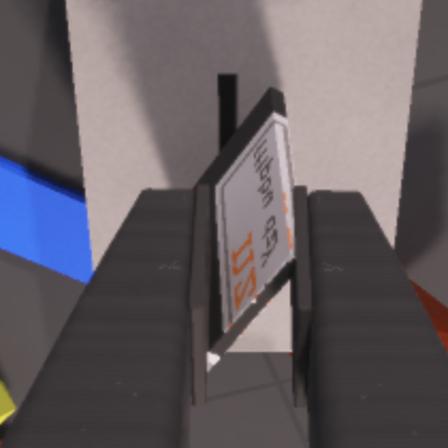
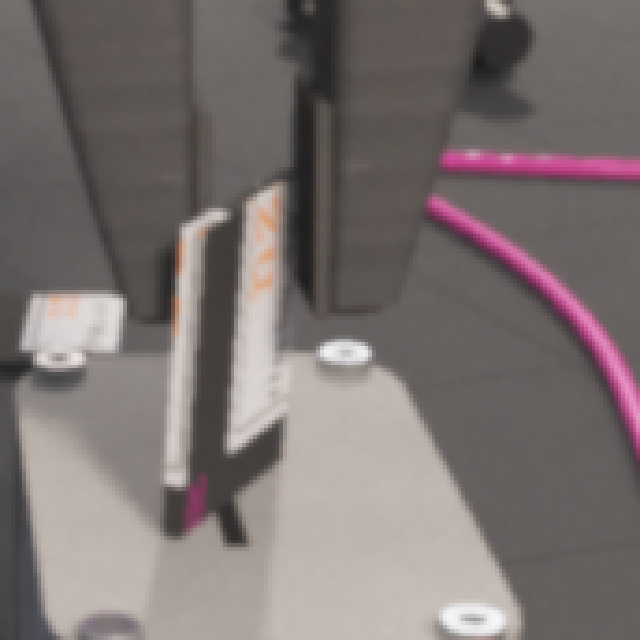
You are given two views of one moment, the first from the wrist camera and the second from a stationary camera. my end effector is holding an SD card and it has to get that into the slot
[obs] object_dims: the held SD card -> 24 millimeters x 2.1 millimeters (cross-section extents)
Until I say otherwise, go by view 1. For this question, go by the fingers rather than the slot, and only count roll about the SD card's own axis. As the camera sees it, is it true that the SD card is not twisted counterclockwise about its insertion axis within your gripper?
Yes
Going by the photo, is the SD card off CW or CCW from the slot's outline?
It's off 31.8° CW.
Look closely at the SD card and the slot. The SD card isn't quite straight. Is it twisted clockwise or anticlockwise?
clockwise
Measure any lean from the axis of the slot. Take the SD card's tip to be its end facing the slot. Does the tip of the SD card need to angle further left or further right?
Further right
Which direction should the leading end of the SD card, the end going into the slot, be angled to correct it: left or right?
right
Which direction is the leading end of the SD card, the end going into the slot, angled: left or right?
left
